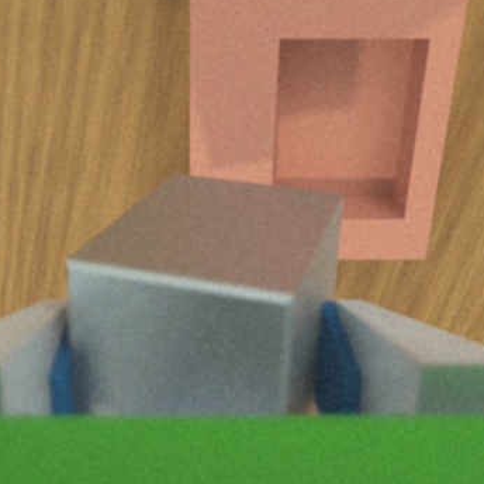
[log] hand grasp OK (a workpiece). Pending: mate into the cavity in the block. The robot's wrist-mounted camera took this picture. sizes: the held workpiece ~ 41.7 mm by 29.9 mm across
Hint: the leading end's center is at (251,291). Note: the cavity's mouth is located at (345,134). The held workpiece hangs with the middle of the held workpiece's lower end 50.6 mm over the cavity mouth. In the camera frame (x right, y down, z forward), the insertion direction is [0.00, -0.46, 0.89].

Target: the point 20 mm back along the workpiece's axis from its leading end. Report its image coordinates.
(220,342)
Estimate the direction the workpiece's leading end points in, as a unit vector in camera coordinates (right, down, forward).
[0.32, -0.32, 0.89]
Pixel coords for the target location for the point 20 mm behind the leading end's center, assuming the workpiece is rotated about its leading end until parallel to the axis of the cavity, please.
(260,360)
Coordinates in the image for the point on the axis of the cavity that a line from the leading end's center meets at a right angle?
(396,240)
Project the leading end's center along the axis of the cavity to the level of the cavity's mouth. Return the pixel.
(237,175)
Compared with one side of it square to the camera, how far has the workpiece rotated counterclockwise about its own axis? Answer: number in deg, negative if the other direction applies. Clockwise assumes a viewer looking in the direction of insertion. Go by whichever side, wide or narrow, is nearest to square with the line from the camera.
+25
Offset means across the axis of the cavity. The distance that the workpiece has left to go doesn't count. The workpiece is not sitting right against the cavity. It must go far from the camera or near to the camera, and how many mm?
Near to the camera, by 2.3 mm.
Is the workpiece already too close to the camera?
No
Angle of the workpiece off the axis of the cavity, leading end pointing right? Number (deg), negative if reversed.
+15
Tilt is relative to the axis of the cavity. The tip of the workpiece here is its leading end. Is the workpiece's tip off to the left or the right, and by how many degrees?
The right, 15°
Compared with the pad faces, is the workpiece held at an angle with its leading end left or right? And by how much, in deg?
18 degrees right
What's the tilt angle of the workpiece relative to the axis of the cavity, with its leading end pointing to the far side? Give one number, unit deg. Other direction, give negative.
+13
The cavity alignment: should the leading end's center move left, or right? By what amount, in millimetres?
27.1 mm right
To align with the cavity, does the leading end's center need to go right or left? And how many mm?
27.1 mm right
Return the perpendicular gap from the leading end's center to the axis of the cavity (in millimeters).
27.2
